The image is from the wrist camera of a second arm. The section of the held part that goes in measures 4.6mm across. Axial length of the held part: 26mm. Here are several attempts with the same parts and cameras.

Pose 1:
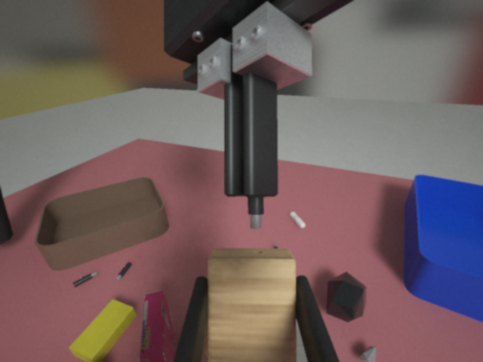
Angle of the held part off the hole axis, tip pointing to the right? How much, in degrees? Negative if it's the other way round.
0
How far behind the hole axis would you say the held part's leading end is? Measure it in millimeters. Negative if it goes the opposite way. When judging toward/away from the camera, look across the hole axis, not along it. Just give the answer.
0.0
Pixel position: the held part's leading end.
x=255, y=227
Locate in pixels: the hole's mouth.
x=256, y=252

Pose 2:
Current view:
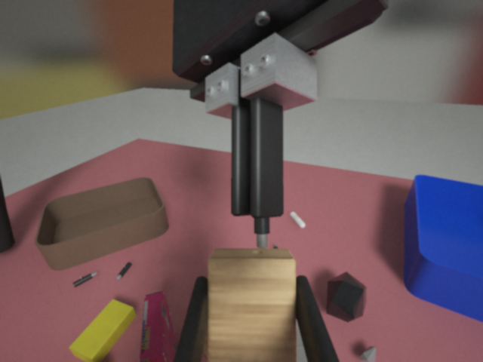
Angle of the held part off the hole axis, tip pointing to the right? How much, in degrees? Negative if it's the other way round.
1
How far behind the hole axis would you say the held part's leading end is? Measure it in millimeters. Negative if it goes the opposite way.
2.3
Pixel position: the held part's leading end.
x=262, y=246
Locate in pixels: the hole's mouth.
x=256, y=252

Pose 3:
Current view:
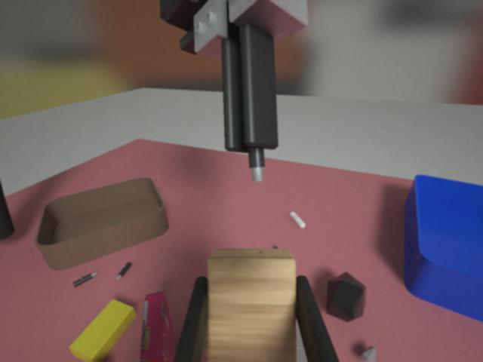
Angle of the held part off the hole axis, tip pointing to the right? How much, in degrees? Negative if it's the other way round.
4
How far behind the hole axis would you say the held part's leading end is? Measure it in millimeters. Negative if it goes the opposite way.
1.0
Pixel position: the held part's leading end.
x=258, y=181
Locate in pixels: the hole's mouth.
x=256, y=252

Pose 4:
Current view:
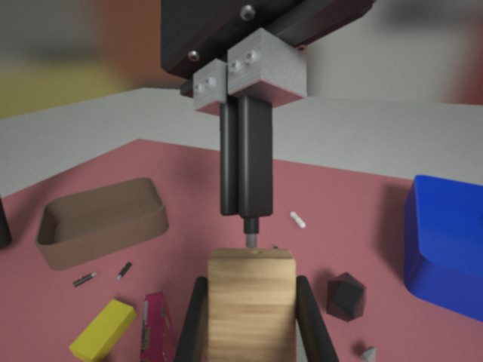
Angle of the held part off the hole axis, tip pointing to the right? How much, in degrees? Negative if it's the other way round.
0
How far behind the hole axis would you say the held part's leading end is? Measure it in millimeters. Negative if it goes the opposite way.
0.8
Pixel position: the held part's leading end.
x=251, y=246
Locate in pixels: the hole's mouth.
x=256, y=252

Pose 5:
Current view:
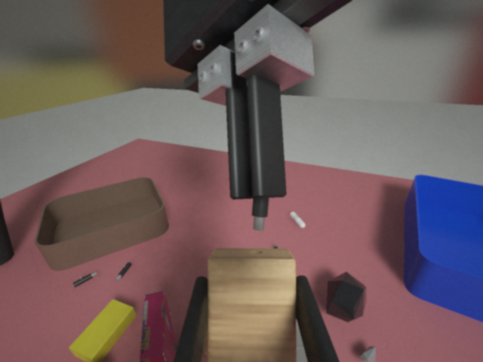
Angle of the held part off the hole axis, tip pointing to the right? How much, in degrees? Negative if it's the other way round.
-5
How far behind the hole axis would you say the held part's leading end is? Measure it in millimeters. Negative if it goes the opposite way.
1.3
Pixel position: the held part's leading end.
x=258, y=229
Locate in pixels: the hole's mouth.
x=256, y=252

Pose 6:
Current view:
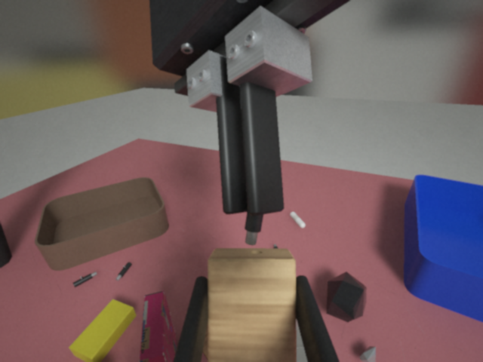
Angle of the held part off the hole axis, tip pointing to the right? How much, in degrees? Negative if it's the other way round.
-9
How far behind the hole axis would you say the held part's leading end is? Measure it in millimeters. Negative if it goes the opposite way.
-1.8
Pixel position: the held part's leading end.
x=250, y=242
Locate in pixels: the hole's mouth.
x=256, y=252
